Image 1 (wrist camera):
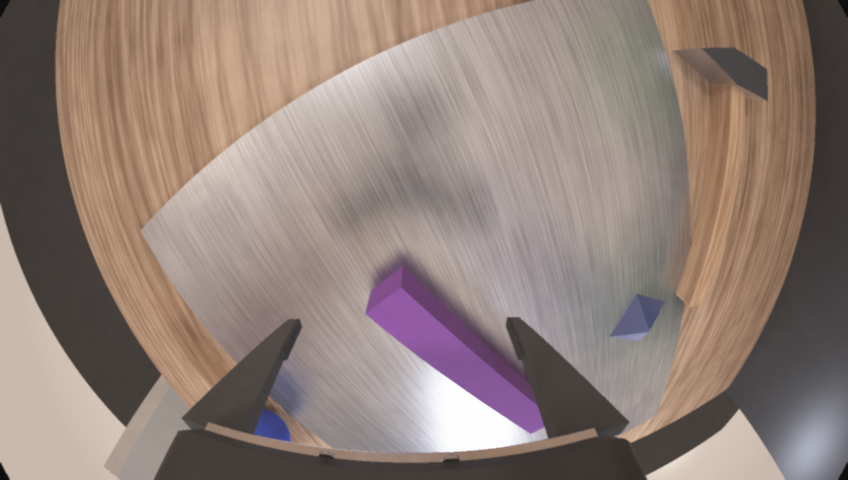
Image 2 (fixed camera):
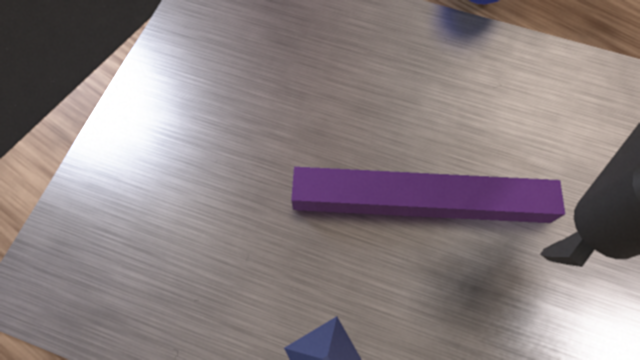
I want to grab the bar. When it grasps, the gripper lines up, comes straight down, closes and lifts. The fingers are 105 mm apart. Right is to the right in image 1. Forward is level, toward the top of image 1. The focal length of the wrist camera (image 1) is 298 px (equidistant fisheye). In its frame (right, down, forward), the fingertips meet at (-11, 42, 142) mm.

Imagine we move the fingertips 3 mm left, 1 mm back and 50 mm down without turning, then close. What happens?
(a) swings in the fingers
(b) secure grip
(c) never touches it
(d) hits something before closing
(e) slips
e

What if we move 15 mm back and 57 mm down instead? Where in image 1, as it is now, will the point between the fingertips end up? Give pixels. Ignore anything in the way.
(406, 287)

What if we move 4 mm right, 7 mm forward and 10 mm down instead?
(409, 303)
